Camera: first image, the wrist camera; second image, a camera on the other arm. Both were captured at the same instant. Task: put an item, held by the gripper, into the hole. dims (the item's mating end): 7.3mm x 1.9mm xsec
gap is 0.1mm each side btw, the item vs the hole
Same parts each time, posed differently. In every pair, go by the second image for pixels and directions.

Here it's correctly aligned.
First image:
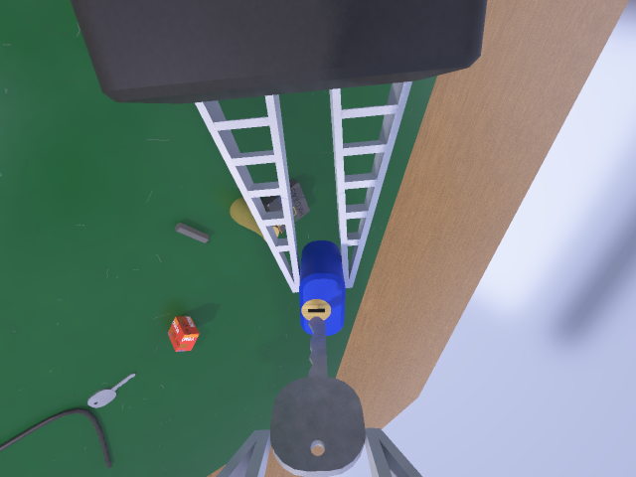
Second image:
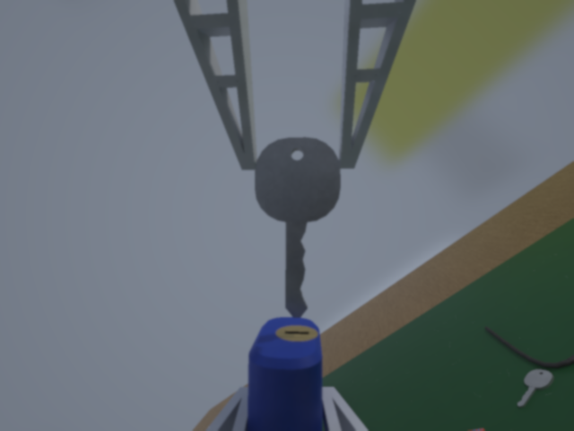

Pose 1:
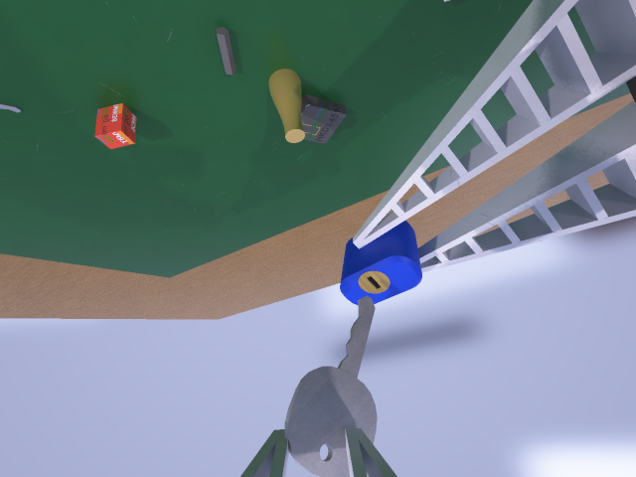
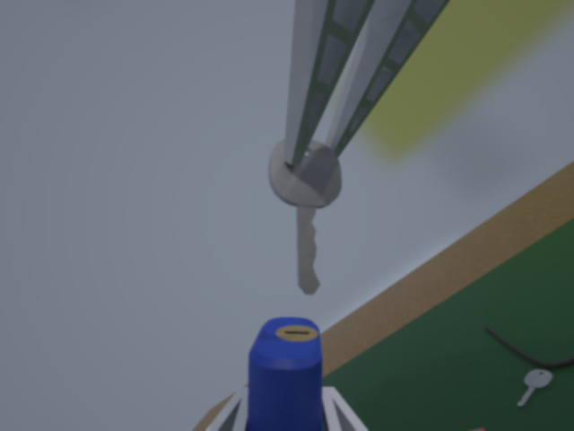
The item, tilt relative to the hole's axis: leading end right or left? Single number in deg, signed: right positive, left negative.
1
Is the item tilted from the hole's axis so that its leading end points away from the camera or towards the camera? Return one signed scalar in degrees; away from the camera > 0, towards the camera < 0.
-16
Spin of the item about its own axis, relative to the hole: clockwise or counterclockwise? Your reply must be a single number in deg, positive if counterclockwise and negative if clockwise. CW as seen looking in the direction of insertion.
20
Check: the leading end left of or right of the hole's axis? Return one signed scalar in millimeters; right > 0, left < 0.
4.1
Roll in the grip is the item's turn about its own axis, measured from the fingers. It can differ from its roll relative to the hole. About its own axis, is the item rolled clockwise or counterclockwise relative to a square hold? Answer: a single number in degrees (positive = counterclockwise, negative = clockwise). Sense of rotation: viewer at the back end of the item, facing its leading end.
-26
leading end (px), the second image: [309, 294]
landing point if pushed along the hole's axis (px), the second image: [309, 333]
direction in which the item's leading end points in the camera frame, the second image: [0.00, 0.94, -0.34]
